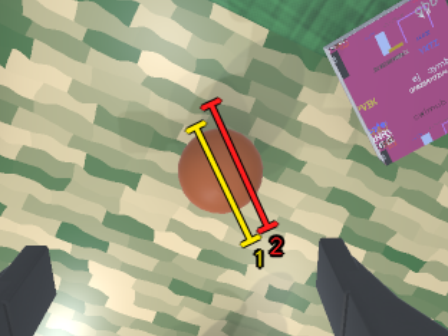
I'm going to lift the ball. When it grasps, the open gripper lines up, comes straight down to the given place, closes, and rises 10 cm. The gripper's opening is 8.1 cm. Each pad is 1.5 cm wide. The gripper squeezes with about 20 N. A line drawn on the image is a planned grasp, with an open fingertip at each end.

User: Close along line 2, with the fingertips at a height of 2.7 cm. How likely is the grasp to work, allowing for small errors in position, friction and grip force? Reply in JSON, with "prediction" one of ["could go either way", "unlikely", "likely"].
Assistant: {"prediction": "likely"}
